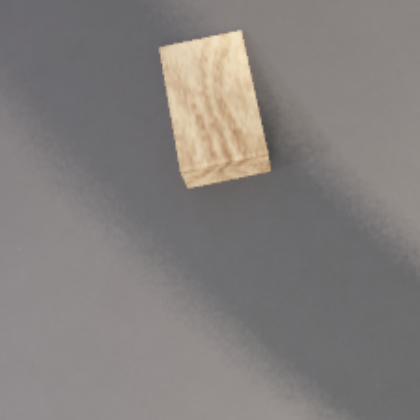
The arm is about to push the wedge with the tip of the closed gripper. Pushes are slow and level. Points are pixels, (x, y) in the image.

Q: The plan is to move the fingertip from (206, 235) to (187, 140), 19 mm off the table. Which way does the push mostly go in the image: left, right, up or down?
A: up

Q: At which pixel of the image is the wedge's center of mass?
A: (217, 122)

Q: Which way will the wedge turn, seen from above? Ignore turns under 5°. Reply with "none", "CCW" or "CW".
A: CW
